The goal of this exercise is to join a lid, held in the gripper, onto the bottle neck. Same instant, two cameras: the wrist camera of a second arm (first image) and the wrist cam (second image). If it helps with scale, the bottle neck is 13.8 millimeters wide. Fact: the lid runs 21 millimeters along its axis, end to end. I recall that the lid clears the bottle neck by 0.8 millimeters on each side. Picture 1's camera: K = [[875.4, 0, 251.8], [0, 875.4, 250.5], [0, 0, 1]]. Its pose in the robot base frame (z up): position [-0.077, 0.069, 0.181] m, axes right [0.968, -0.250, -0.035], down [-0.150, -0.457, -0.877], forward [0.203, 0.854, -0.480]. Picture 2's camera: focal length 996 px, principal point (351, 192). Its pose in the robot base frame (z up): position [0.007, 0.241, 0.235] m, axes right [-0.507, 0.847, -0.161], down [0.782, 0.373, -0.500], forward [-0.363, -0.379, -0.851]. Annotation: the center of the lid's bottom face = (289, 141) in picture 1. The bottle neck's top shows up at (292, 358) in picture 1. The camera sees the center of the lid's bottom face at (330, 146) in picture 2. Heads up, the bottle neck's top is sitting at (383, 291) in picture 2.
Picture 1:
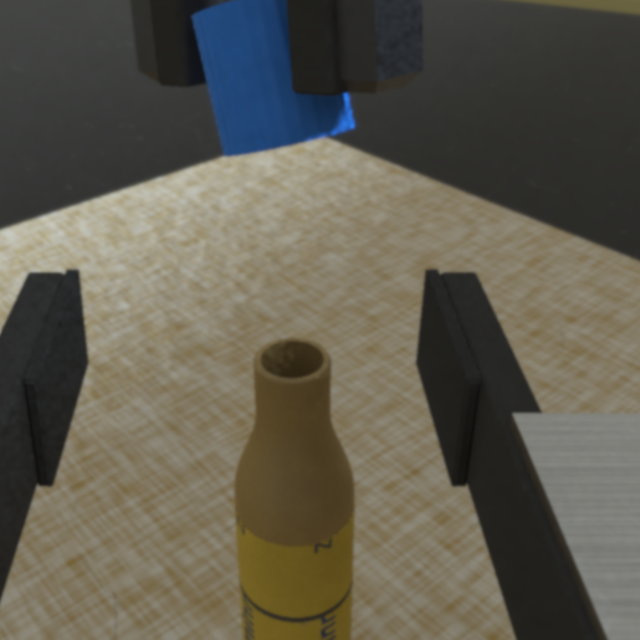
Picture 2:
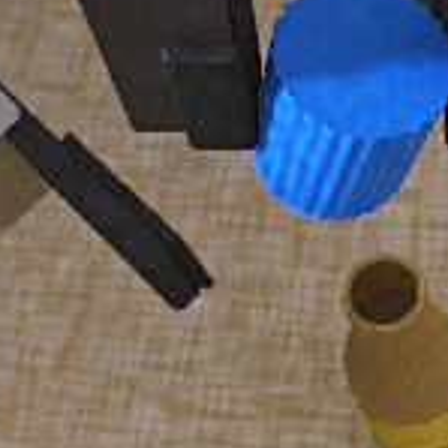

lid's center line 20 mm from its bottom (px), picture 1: (260, 9)
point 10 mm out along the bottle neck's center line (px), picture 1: (291, 311)
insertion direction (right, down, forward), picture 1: [0.04, 0.88, 0.48]
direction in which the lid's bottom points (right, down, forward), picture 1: [0.22, 0.96, 0.18]
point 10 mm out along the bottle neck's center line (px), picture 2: (374, 264)
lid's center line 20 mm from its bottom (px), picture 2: (362, 61)
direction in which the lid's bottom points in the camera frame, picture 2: [-0.19, 0.42, 0.89]
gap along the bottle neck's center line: 41.8 mm
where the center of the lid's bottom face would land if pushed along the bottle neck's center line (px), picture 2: (376, 286)
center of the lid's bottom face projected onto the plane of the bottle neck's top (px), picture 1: (292, 364)

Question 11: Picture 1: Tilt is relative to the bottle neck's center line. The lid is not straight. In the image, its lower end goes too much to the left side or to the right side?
right

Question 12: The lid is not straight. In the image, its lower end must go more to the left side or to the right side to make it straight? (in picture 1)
left

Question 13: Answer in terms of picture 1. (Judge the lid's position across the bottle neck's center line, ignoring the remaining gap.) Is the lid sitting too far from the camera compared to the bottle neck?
No

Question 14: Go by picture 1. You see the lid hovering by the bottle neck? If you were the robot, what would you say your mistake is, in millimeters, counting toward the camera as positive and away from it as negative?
+1.6 mm

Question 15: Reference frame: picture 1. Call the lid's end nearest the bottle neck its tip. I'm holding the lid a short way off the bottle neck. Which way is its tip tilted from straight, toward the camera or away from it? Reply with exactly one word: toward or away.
toward

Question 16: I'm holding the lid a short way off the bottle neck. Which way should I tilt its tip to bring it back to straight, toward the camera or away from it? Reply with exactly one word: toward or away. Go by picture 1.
away

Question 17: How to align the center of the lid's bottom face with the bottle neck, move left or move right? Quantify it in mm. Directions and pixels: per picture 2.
right, 0.8 mm

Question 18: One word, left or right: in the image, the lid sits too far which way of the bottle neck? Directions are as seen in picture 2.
left
